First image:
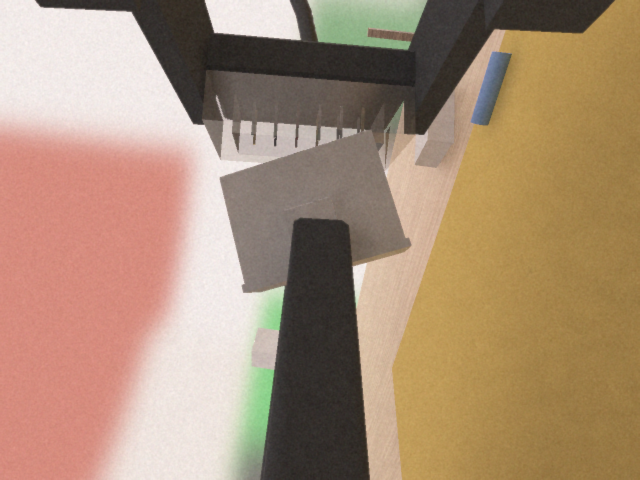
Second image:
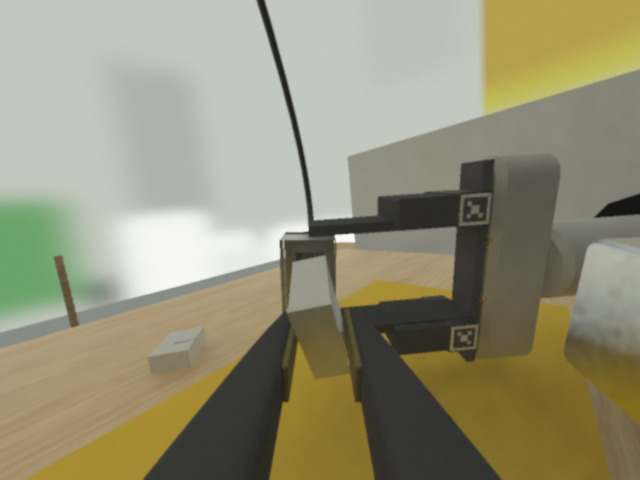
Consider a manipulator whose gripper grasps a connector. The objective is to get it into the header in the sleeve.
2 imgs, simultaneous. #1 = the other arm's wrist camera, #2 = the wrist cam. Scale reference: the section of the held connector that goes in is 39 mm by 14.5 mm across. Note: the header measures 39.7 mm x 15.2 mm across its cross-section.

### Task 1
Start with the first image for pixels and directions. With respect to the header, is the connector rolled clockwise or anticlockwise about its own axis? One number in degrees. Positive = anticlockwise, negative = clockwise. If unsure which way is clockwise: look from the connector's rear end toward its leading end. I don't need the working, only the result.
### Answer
13
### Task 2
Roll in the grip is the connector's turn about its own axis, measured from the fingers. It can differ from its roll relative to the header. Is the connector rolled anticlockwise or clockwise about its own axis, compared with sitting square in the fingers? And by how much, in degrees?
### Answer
12 degrees anticlockwise
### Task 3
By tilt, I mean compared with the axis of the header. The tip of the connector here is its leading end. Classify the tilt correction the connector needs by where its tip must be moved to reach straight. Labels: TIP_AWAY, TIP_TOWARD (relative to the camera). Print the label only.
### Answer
TIP_TOWARD
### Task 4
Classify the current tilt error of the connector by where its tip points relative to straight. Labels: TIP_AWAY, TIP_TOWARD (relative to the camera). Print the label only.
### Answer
TIP_AWAY
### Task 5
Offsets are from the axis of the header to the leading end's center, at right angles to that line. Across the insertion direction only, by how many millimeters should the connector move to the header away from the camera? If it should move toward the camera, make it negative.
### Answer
+5 mm
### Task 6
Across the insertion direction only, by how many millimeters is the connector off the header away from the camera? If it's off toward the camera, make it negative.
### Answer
-5 mm
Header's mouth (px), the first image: x=306, y=149
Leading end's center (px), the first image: x=298, y=162
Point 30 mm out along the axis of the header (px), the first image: x=301, y=255
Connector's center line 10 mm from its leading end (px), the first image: x=308, y=198
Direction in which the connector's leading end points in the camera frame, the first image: [-0.26, -0.95, 0.16]
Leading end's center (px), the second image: x=318, y=291
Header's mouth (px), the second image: x=308, y=290
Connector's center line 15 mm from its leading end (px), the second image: x=320, y=315
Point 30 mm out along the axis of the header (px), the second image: x=304, y=324
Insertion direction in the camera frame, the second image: [0.01, -0.22, 0.98]
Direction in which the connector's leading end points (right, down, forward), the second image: [-0.04, -0.50, 0.86]
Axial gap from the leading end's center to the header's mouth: 0.006 m
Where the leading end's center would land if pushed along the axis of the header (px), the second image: x=318, y=285
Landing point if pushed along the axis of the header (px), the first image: x=299, y=140
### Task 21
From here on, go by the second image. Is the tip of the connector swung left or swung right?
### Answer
It's swung left.
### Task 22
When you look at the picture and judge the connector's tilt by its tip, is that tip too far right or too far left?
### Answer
The tip is too far left.
